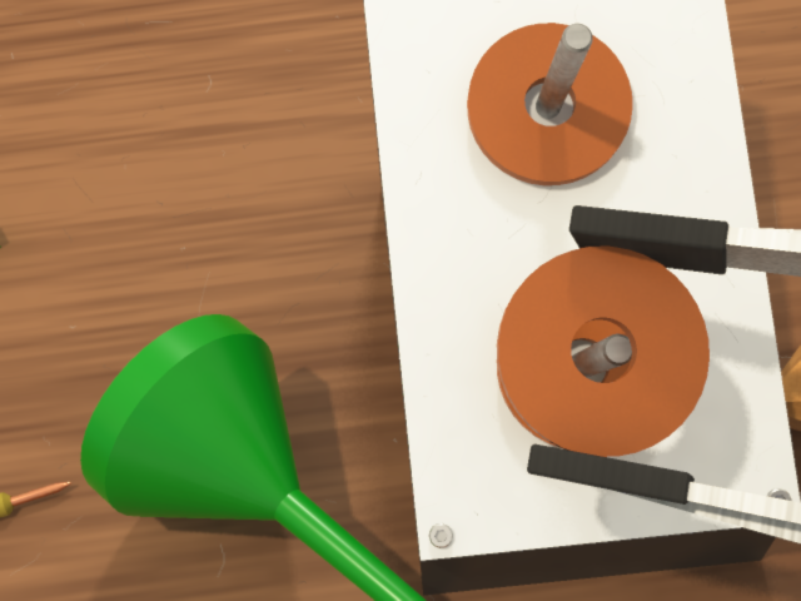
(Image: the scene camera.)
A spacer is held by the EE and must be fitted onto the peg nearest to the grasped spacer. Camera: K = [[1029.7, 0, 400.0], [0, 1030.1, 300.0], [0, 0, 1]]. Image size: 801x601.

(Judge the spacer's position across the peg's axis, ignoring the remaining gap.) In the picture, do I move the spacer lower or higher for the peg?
Move it higher in the picture.
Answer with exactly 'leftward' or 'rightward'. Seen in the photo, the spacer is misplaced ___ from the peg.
leftward
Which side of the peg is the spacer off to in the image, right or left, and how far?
Left, 4.3 mm
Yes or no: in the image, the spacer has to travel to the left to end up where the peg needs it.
No
